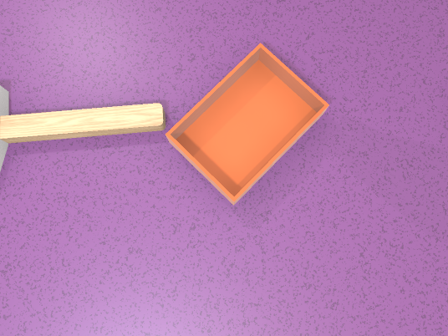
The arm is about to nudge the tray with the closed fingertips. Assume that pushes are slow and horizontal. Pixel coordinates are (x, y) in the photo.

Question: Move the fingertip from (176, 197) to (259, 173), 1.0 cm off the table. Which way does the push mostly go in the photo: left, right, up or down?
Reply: right

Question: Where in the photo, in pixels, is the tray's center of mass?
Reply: (246, 125)

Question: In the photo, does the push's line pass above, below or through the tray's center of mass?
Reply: Below it

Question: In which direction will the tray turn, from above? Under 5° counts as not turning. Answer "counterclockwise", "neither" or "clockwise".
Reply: counterclockwise
